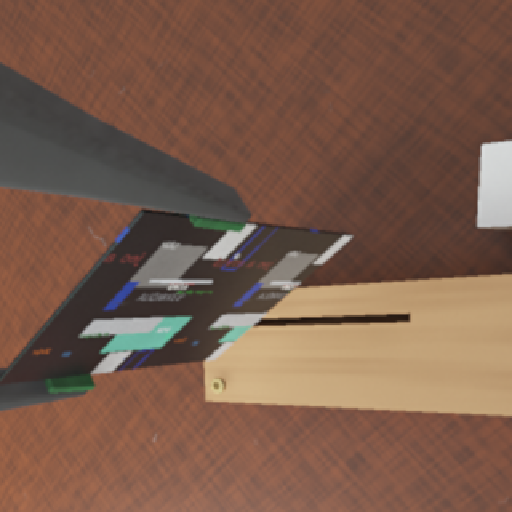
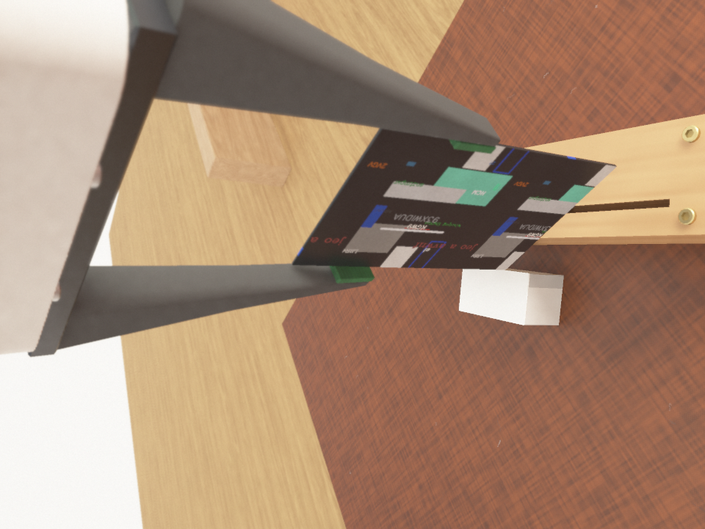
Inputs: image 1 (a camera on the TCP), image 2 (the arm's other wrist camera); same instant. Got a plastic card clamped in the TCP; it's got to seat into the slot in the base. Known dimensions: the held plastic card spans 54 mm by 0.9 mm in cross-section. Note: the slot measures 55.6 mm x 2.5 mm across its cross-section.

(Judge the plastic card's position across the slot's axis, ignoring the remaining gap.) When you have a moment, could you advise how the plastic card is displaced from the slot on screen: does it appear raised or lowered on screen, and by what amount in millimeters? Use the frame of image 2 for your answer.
Lowered, 6 mm

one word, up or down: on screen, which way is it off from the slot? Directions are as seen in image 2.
down

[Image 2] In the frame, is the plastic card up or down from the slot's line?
It's down from the line in the frame.

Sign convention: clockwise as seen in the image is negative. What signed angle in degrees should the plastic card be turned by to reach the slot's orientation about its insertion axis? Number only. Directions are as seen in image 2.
-37

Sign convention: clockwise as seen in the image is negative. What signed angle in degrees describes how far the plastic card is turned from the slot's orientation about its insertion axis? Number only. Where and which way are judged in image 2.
37

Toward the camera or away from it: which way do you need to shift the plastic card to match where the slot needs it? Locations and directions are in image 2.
Away

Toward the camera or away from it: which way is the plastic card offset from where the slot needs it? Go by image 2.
Toward

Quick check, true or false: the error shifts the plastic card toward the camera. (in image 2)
True
